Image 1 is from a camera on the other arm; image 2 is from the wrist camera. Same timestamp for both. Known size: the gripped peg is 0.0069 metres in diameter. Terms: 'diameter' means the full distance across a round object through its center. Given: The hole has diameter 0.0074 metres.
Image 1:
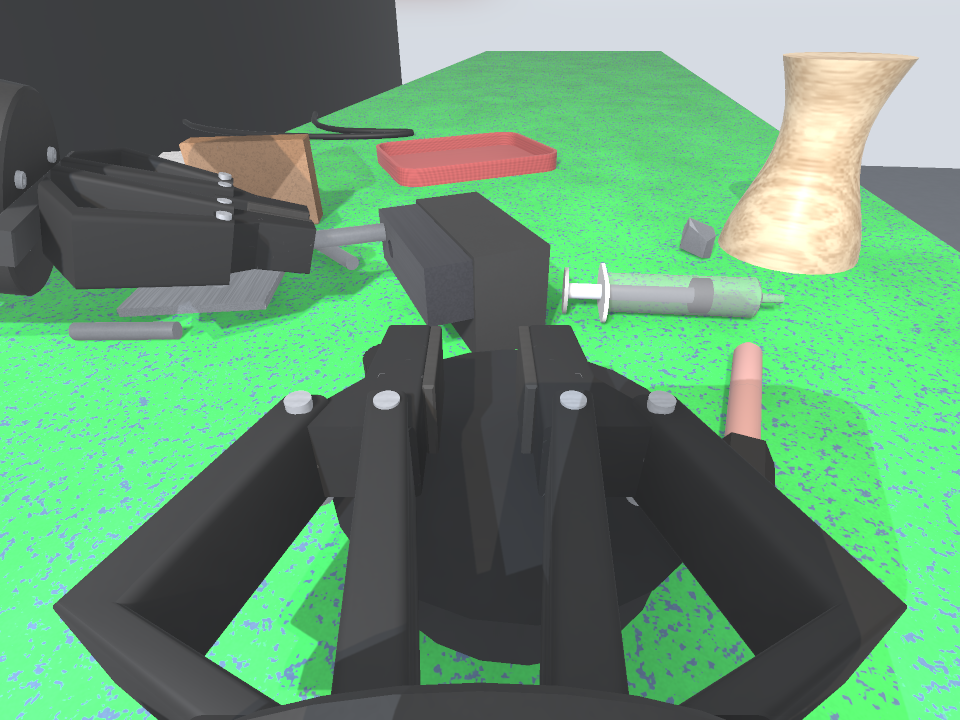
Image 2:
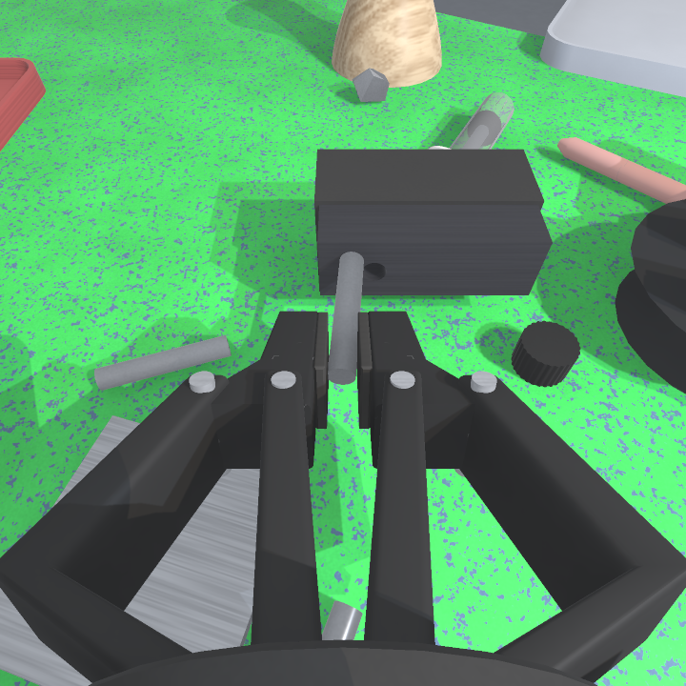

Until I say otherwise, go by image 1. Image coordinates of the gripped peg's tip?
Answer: (384,231)
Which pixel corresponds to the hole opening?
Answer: (390,248)
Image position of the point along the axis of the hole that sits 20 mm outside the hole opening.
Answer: (340,256)
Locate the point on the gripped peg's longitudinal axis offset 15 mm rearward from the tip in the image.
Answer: (346,236)
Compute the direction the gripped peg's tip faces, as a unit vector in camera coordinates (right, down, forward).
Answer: [0.95, -0.18, 0.24]
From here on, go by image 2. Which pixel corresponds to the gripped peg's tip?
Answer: (351,260)
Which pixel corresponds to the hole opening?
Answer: (373,272)
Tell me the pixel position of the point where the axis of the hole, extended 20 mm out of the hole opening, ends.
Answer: (376,324)
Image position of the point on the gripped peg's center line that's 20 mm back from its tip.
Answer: (347,313)
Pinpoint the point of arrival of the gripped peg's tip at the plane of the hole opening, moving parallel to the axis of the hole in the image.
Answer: (351,259)
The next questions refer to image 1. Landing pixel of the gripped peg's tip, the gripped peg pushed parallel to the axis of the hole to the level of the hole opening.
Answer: (385,231)
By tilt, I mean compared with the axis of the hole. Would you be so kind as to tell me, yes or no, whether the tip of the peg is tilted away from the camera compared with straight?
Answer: No
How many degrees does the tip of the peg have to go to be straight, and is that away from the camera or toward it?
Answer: 4°, away from the camera
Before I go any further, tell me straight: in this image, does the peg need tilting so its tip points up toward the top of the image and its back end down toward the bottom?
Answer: Yes
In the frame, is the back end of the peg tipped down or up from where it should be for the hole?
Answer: up
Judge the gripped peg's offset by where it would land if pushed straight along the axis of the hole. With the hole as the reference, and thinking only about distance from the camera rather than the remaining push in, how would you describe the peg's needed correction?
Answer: Closer to the camera
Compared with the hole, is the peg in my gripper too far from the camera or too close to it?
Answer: It's too far from the camera.
